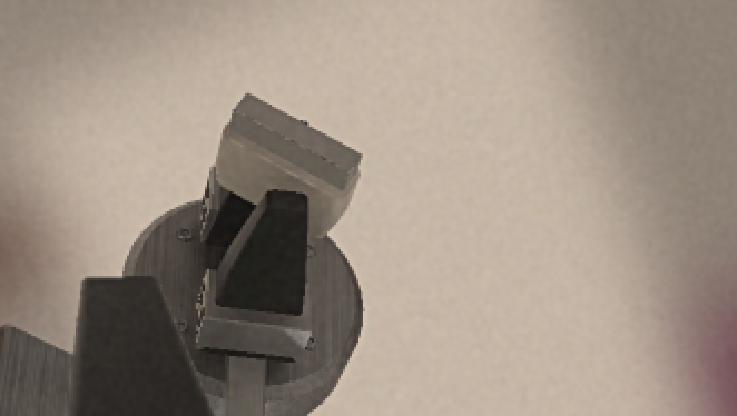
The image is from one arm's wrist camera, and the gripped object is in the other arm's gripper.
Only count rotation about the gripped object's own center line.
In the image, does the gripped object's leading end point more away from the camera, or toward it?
Toward

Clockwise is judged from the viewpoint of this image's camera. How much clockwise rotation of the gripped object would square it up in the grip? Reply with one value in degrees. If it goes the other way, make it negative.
-28.7

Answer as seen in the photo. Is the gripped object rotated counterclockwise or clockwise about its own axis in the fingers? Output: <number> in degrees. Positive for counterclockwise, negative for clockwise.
-28.7

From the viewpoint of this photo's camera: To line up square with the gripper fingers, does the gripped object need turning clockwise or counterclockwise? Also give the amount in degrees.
28.7° counterclockwise

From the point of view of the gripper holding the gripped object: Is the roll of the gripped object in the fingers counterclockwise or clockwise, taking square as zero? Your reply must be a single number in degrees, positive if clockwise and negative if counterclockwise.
-28.7
